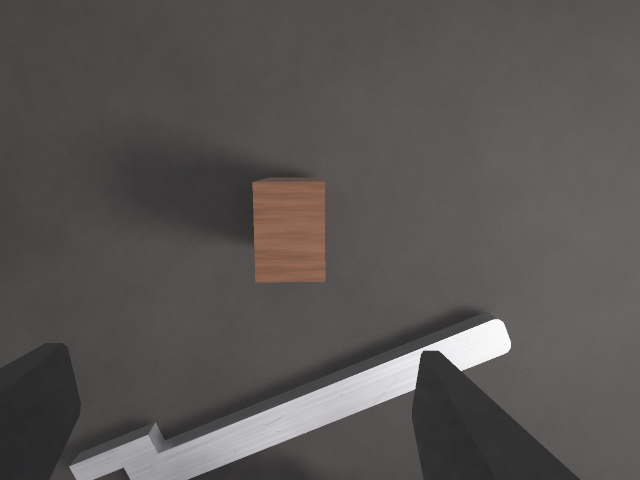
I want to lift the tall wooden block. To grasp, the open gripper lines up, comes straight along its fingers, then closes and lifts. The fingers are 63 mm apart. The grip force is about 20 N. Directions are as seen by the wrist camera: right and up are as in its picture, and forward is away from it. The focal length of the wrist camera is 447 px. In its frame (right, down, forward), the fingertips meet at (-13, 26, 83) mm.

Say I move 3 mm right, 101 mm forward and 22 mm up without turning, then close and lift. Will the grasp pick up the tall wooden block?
Yes.

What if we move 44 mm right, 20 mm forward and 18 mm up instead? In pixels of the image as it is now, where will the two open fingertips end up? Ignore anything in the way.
(314, 272) and (584, 279)

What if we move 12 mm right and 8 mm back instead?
(121, 391) and (498, 397)

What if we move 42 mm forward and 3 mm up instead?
(157, 319) and (384, 324)

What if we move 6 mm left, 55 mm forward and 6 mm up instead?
(151, 301) and (357, 306)
